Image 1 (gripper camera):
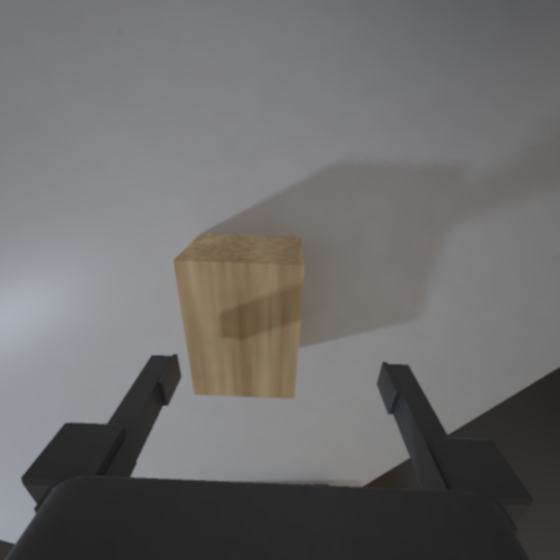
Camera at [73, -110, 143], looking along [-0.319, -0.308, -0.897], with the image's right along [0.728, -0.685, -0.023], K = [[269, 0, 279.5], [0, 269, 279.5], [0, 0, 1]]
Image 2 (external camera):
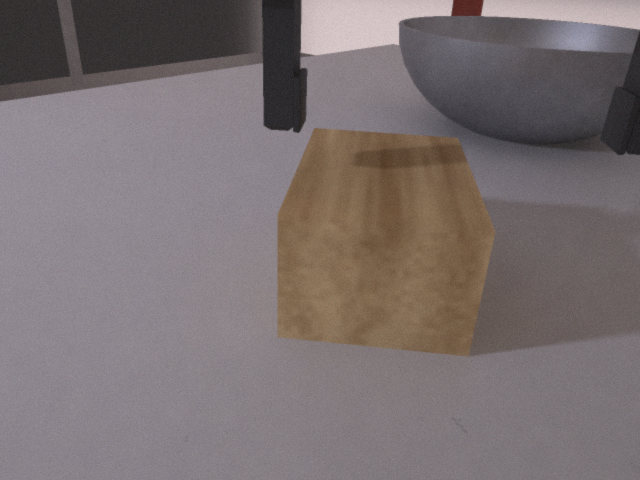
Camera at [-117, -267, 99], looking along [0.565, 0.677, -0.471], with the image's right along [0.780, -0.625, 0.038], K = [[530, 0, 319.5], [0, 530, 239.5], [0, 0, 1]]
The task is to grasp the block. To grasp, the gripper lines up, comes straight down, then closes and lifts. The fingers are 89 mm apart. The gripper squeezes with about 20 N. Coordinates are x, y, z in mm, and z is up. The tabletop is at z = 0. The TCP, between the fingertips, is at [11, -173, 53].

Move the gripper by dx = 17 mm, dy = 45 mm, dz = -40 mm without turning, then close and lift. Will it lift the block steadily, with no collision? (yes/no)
yes
